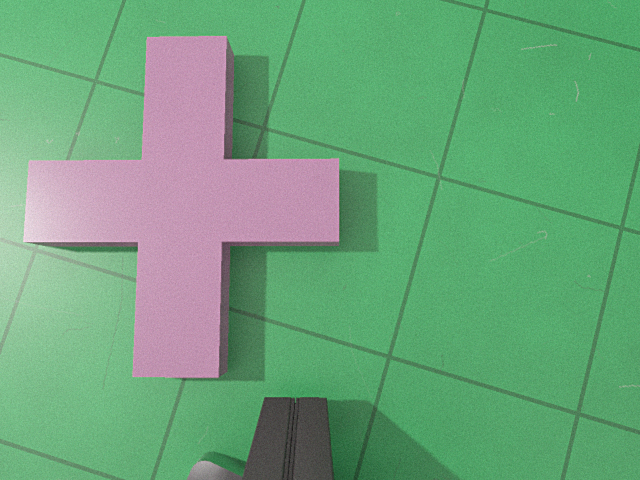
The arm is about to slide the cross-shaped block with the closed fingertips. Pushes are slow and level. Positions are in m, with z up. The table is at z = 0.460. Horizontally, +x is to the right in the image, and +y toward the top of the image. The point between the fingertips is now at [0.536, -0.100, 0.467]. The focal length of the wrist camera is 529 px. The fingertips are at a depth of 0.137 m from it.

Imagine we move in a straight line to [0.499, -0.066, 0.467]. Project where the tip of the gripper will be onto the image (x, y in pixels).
[157, 291]

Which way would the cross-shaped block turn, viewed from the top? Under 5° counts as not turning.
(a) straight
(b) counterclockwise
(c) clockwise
c
